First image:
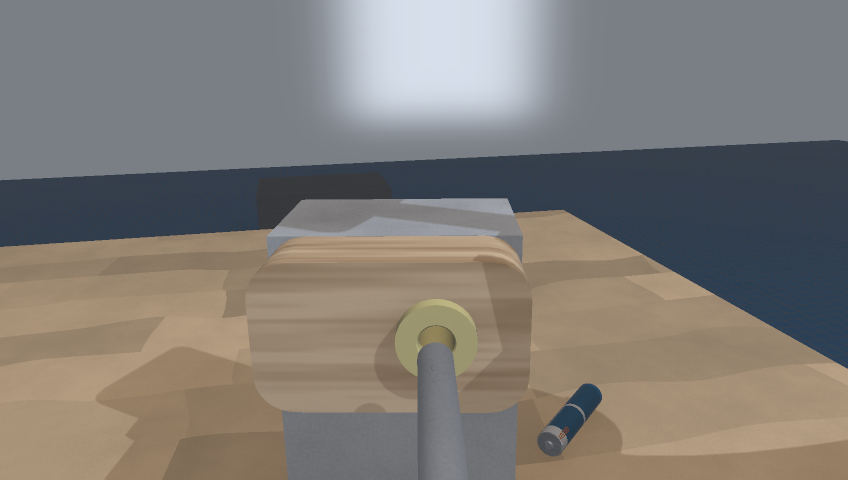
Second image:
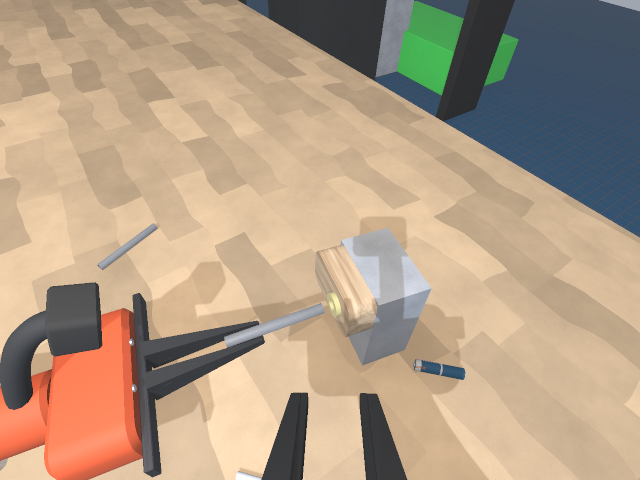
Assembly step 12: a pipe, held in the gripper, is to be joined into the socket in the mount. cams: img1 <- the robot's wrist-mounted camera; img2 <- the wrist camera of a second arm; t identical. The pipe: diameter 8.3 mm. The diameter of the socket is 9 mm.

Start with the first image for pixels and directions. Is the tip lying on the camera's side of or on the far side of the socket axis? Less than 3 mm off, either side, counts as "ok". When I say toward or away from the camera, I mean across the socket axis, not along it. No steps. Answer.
ok
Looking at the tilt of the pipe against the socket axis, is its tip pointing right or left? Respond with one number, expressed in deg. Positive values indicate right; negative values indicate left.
-3
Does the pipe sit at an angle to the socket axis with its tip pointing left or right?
left
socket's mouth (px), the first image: (436, 343)
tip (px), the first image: (435, 358)
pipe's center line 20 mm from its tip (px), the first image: (438, 405)
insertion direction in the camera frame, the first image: [0.03, -0.29, 0.96]
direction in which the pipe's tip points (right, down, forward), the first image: [-0.01, -0.29, 0.96]
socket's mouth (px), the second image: (331, 305)
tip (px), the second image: (322, 308)
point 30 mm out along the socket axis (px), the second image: (295, 316)
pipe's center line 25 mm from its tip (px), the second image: (292, 318)
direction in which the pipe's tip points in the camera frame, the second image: [0.91, -0.27, 0.30]
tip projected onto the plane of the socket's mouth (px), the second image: (331, 305)
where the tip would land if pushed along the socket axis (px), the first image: (435, 343)
